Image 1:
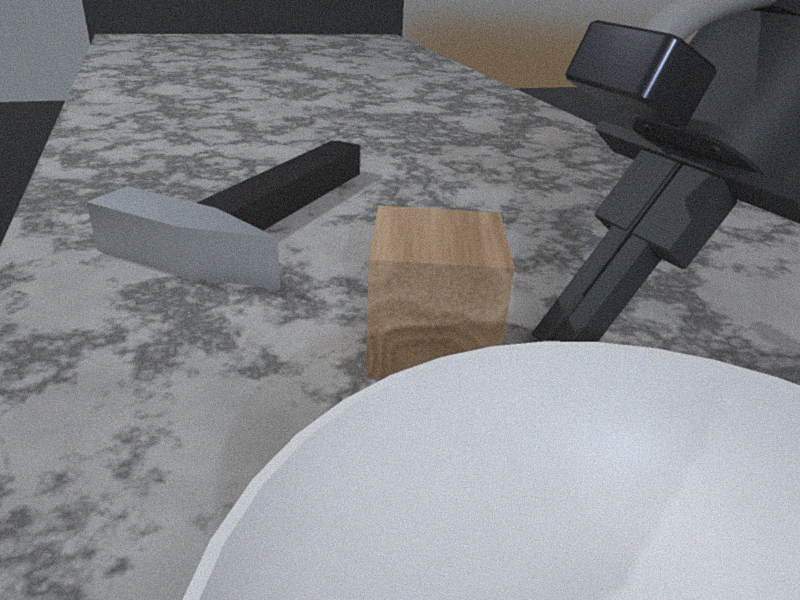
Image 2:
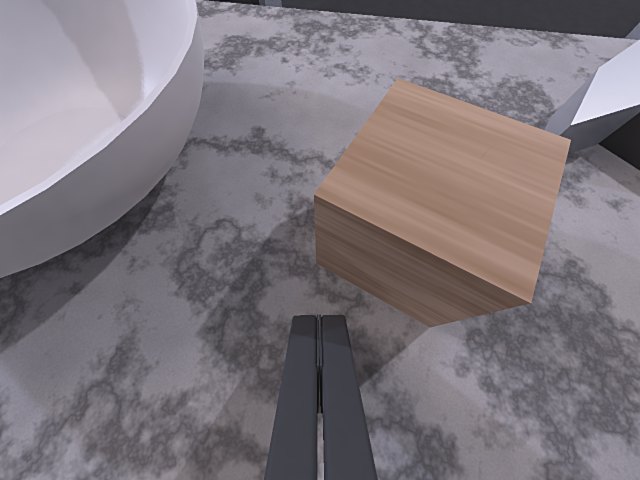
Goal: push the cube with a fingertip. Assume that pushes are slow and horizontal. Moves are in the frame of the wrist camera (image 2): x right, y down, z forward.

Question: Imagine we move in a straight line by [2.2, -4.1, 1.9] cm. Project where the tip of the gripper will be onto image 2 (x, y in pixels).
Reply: [364, 233]

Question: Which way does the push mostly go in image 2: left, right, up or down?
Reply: up

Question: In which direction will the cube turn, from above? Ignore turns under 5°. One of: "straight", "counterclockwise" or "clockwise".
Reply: clockwise

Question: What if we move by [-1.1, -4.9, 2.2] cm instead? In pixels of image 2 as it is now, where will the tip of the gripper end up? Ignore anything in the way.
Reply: [297, 217]

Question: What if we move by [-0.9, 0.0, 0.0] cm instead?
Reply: [297, 333]
